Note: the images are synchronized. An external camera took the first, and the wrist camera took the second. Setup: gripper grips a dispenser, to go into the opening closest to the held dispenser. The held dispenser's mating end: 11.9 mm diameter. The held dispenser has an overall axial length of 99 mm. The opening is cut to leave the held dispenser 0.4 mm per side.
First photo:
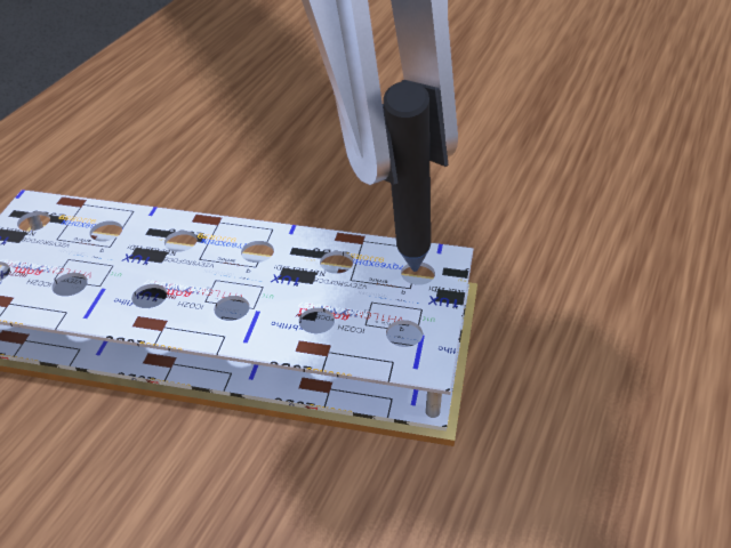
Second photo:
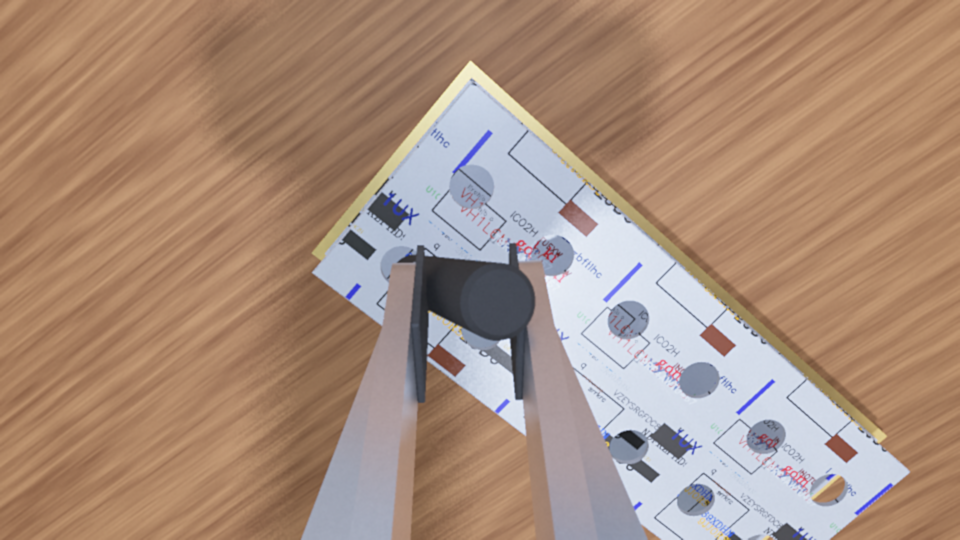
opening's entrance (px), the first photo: [418, 273]
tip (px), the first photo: [415, 268]
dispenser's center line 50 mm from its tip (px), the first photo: [411, 196]
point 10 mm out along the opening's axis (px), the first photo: [419, 252]
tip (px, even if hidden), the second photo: [402, 274]
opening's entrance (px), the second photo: [402, 267]
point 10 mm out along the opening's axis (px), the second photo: [399, 278]
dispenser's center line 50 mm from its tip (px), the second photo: [436, 284]
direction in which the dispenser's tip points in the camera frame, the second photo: [-0.26, -0.04, 0.97]
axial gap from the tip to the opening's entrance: 0.0006 m
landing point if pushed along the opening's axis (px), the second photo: [402, 273]
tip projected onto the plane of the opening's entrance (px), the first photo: [415, 270]
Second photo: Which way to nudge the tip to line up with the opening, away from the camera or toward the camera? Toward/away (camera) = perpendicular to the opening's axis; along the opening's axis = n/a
toward
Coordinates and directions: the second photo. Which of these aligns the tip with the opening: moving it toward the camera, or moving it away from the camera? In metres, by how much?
toward, 0.0019 m
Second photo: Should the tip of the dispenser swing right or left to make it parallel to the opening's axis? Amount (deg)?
right, 9 degrees
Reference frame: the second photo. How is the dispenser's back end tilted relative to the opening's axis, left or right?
right
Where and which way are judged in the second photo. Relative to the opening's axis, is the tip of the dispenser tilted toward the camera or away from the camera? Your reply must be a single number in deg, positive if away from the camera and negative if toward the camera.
19
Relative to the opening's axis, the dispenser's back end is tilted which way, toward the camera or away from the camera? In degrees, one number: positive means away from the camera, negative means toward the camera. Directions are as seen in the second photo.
-19
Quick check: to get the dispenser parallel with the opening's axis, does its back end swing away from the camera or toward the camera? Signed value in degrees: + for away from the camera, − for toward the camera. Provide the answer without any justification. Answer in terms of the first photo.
21
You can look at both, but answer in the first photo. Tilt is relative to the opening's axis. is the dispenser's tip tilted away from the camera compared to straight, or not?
yes
